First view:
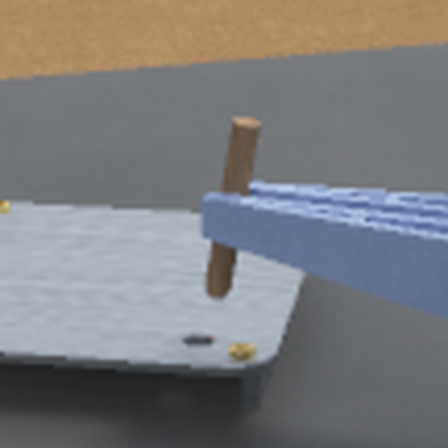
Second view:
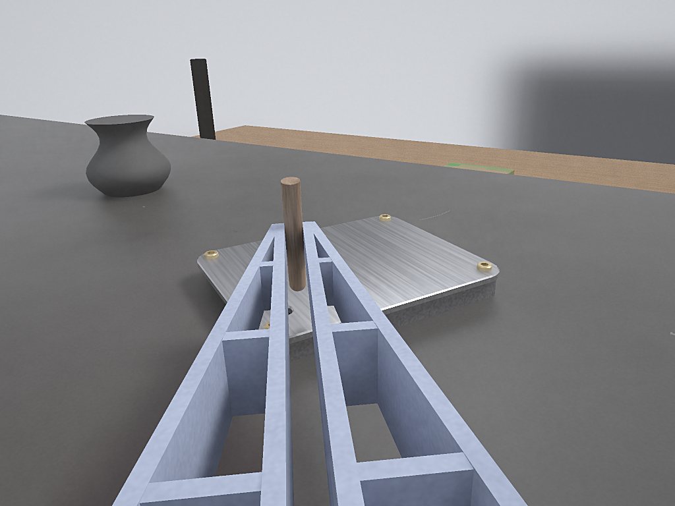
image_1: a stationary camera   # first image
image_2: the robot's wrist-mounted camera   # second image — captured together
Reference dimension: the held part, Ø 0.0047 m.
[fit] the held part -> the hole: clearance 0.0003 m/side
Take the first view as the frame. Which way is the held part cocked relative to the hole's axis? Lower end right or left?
Left
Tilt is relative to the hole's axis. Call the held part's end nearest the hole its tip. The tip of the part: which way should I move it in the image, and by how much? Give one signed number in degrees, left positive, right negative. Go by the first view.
-8°
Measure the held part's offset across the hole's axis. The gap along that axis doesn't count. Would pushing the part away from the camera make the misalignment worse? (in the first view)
Yes
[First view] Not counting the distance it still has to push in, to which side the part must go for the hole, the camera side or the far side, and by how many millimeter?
To the camera side, 3.7 mm.
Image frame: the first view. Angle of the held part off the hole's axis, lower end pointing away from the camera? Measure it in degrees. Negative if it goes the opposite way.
+5
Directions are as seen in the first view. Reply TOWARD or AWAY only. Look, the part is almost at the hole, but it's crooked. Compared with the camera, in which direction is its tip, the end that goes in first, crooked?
AWAY
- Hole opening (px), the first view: (198, 339)
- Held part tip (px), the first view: (215, 298)
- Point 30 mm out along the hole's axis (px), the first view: (203, 169)
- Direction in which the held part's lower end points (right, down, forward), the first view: [-0.09, 0.86, 0.50]
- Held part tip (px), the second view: (298, 289)
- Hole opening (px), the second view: (282, 310)
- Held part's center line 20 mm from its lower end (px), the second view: (293, 225)
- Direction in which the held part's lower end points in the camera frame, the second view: [0.02, 0.85, 0.52]
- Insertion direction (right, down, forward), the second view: [0.03, 0.92, 0.38]
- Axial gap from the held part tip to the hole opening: 6.2 mm
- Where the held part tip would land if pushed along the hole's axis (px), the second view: (299, 309)
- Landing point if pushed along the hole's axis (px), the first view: (214, 332)
